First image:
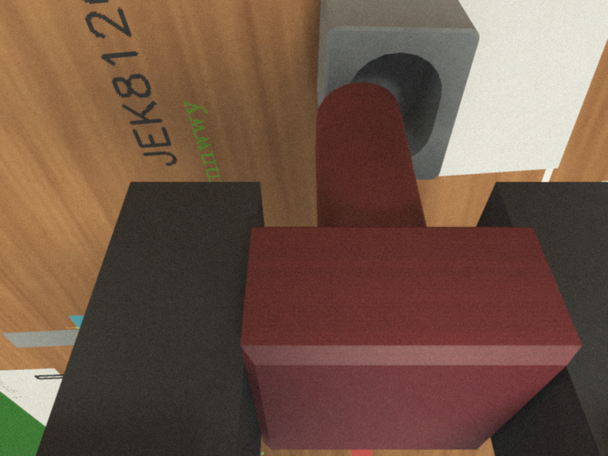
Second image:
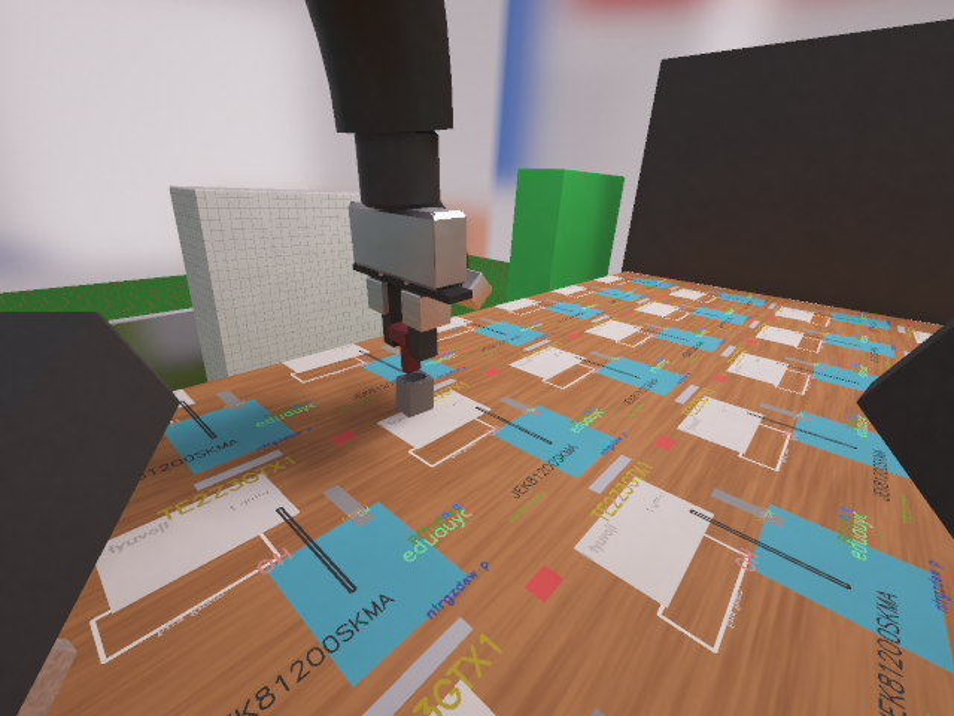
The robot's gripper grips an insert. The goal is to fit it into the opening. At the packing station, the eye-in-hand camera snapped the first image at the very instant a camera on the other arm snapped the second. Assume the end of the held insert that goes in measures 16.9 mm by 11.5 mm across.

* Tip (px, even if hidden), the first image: x=355, y=131
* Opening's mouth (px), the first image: x=390, y=114
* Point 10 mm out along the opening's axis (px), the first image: x=399, y=155
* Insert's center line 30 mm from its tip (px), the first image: x=377, y=319
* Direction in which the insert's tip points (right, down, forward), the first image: [0.00, -0.77, 0.64]
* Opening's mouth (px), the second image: x=415, y=377
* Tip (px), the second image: x=411, y=369
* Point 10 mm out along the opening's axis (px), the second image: x=415, y=366
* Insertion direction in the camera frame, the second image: [-0.05, 0.93, 0.37]
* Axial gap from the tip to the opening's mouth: 5 mm
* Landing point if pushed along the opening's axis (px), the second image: x=411, y=374
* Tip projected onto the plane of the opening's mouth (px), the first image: x=353, y=113
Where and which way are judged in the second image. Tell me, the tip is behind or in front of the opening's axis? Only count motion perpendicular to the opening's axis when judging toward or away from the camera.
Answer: Behind
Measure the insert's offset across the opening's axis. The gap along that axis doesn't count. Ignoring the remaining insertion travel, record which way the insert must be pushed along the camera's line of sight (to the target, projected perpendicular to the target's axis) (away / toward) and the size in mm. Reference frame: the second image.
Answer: Toward, 5 mm
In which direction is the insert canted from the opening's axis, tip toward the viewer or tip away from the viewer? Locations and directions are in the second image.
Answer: Away
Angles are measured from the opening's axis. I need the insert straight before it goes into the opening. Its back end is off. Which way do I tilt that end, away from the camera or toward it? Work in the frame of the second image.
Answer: Away from the camera.
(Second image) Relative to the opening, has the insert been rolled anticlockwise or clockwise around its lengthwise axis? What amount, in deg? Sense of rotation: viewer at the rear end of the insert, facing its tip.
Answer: Anticlockwise, 1.1 degrees
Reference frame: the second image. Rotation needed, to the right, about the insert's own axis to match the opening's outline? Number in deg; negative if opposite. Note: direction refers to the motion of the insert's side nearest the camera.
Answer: -1.1
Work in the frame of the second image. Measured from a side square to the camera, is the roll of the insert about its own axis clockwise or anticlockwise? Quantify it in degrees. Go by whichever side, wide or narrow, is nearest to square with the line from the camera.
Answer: Unclear from this view: probably between 11.0 degrees anticlockwise and 45.0 degrees anticlockwise. I'd look again from closer, or from another side.
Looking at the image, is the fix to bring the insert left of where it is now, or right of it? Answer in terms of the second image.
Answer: The fix is to bring it right.
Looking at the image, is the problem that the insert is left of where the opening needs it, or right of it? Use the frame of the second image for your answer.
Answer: It's left of it.
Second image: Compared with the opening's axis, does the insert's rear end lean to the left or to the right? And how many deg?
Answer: Left, 3.2 degrees
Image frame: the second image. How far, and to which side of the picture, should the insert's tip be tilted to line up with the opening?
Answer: 3.2° to the left
